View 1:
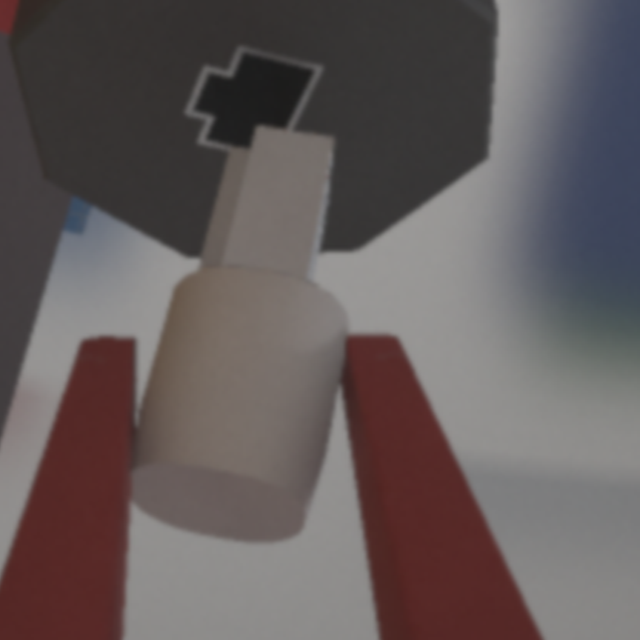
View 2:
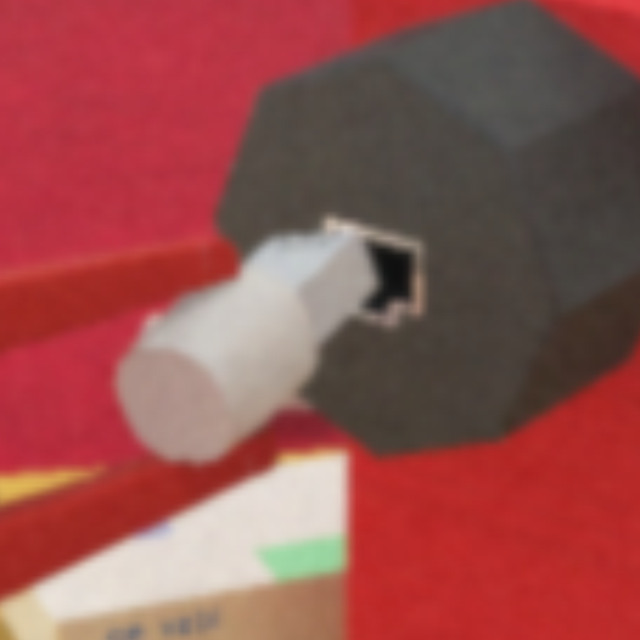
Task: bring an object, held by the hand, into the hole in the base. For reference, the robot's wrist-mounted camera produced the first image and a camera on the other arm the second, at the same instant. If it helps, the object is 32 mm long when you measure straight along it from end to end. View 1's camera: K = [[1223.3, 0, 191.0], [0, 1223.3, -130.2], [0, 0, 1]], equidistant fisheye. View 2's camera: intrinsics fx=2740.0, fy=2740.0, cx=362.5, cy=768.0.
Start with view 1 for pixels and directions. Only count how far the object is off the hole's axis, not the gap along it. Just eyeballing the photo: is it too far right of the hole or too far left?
It's too far right.
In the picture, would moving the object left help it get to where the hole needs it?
Yes
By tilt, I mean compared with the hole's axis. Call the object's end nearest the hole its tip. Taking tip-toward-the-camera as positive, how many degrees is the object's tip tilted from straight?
4 degrees
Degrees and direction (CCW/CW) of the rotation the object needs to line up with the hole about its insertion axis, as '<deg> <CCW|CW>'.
17 CW
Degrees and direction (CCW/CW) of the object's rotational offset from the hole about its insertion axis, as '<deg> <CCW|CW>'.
17 CCW
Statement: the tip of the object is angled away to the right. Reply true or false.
true
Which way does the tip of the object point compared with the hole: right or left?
Right
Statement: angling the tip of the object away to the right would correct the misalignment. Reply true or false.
false
